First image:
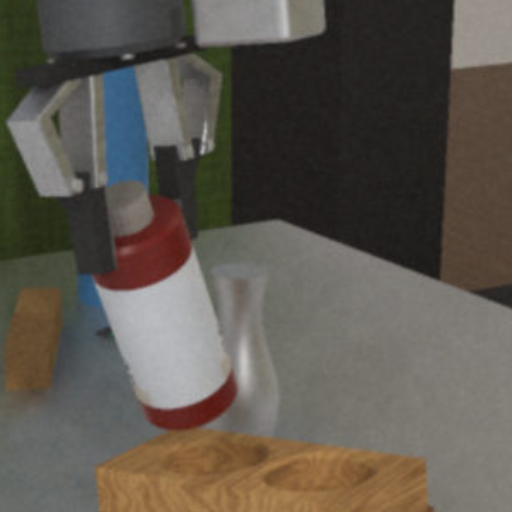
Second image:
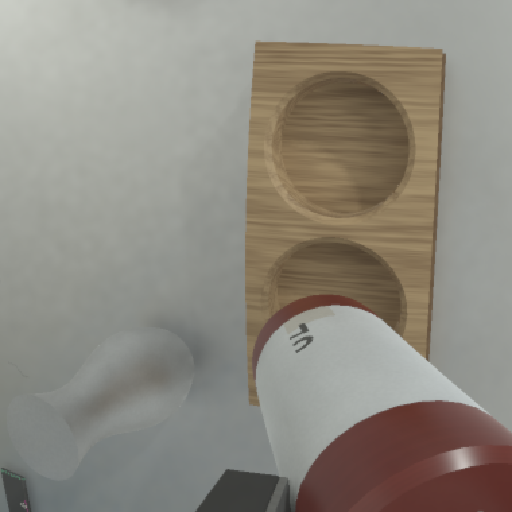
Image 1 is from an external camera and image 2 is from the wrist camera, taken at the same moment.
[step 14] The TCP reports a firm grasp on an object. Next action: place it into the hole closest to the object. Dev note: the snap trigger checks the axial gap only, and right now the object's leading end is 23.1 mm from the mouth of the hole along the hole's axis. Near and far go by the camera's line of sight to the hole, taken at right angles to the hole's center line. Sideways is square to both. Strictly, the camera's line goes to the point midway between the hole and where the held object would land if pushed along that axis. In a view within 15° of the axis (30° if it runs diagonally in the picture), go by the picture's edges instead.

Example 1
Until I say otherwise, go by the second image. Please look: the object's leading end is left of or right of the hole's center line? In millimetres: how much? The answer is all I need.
Right, 4.1 mm
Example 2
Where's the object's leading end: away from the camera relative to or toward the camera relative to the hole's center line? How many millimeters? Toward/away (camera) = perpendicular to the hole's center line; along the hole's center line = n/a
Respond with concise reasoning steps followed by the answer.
The second image: leading end at (322,360), hole at (332,309)
The first image: leading end at (191,402), hole at (213,455)
Let g be the gap along the axis, d the offset away from the second image's camera, and s the offset to the right in the second image
s ≈ 4.1 mm
In the second image it looks 14.5 mm out along the axis: 0.35 g + 0.93 d - 0.03 s = 14.5
In the first image it looks 23.1 mm out along the axis: 0.95 g + 0.27 d - 0.16 s = 23.1
Solving: g = 23.0 mm, d = 7.1 mm
=> Away, 7.1 mm
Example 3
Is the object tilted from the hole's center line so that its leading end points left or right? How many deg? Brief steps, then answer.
Leading end at (322,360)
50 mm back along its center line: (375,444)
If it were straight, that would be at (280,452)
The difference has a component of 81.9 px right
At about 4.93 px/mm, that's 81.9 / 4.93 = 16.6 mm
Its back end leans asin(16.6 / 50) = 19° that way, so its leading end points left
=> Left, 19°
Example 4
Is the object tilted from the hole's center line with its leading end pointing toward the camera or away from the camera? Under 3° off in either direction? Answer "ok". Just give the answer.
Away
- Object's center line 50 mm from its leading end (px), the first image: (157,305)
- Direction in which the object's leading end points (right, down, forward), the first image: [0.27, 0.74, 0.62]
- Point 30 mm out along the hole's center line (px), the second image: (314,343)
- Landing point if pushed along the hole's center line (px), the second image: (335,332)
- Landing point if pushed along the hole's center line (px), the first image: (196,454)
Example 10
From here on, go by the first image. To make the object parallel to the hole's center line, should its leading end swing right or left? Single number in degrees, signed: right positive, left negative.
-11
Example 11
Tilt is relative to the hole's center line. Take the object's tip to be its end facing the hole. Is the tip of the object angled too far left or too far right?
Too far right
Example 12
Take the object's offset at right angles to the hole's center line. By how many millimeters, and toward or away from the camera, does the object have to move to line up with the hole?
4.0 mm toward the camera.
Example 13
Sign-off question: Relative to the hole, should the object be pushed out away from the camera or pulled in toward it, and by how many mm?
In toward the camera, 4.0 mm
